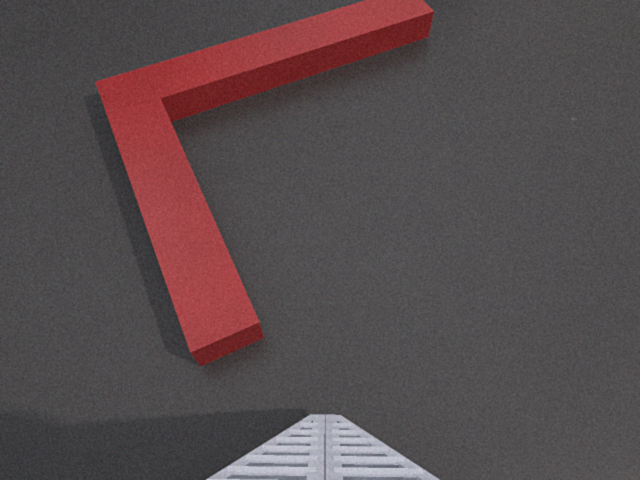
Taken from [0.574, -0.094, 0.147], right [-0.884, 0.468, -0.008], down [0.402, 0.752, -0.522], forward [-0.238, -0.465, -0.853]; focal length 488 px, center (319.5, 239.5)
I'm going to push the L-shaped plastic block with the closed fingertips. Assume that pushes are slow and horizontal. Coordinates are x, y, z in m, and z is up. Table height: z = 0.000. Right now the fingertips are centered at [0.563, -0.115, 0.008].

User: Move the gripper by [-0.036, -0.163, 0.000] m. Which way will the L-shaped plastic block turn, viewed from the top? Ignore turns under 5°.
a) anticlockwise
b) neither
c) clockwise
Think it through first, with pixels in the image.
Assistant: The push goes from [325, 434] to [222, 46].
In the image, it goes mostly up.
The center of mass is at [240, 114].
The push's line passes through the center of mass.
Pushing up, through the center of mass, slides it with almost no turn.
Answer: b

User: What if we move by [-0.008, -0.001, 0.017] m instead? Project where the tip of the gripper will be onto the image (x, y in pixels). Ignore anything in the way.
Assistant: [352, 402]

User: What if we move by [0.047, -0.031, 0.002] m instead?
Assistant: [118, 412]

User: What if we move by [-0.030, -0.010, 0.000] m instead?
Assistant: [398, 351]

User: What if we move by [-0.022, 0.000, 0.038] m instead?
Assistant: [417, 350]
